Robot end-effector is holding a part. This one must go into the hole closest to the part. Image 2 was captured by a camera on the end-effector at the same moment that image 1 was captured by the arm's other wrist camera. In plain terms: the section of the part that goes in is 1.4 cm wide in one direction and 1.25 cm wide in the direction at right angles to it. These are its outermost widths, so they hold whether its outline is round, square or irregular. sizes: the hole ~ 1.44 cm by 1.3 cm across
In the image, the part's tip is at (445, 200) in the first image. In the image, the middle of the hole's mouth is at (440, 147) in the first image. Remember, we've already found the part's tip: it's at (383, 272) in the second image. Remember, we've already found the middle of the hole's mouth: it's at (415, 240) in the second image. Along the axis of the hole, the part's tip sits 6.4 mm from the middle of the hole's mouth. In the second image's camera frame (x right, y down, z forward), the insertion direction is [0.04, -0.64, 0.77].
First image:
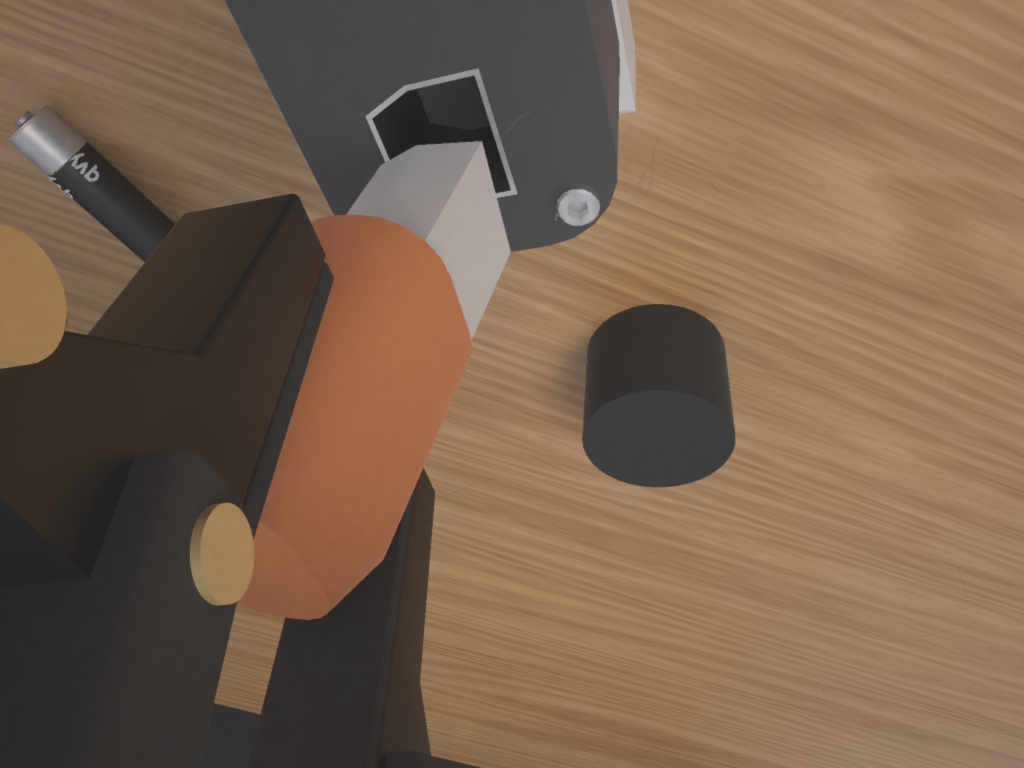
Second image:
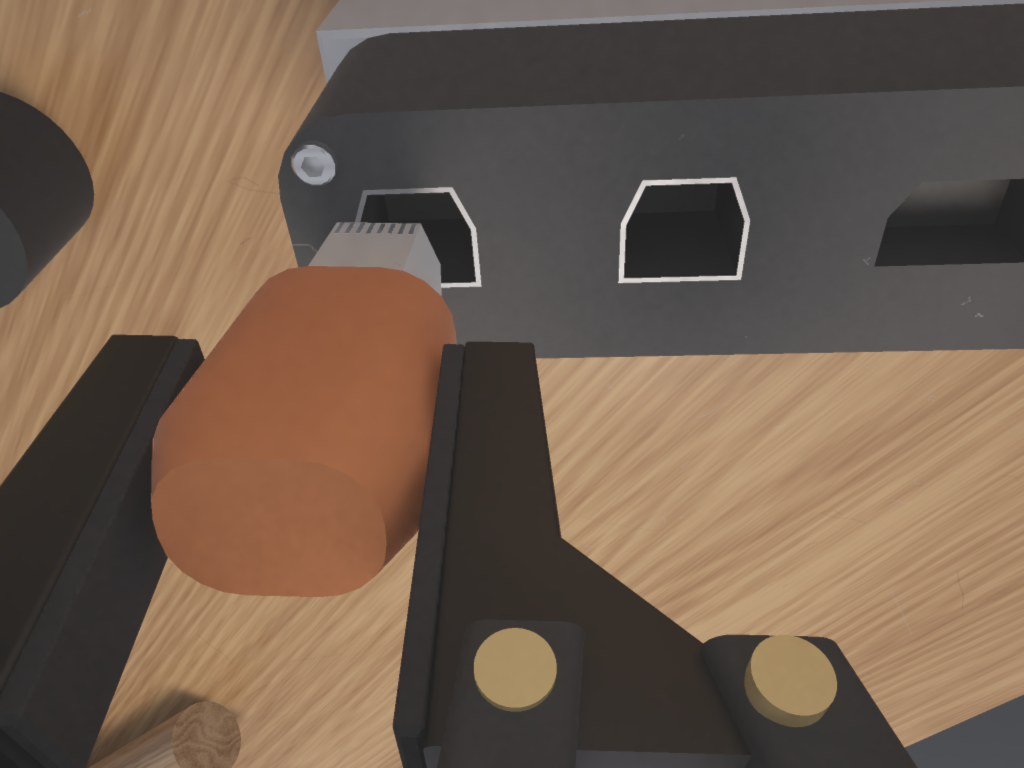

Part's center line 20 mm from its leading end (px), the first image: (377, 318)
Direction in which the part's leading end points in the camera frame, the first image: [0.27, -0.71, 0.65]
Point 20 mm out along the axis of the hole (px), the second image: (390, 334)
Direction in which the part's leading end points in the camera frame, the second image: [0.03, -0.51, 0.86]
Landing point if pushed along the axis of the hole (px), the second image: (391, 245)
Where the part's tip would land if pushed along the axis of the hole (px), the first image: (454, 169)
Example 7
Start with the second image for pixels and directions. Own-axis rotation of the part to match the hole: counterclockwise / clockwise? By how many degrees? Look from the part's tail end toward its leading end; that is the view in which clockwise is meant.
3.3° counterclockwise
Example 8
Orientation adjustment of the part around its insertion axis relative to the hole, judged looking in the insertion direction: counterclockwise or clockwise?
counterclockwise
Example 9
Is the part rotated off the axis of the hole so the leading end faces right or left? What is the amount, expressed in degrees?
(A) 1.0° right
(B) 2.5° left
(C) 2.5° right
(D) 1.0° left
C
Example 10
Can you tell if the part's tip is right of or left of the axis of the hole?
Left
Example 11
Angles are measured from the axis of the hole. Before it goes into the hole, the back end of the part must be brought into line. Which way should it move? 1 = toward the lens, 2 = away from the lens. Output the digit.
2
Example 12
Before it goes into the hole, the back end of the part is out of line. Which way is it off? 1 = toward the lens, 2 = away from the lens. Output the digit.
1
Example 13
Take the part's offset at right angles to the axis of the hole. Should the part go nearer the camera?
Yes
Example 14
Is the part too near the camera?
No
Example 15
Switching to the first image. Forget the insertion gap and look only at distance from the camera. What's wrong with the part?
Too far from the camera.
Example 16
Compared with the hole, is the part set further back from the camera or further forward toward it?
Further back
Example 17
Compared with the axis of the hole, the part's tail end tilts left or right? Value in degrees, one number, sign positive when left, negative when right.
8.6
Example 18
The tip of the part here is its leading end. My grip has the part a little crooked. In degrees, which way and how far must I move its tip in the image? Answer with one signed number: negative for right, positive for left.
8.6°
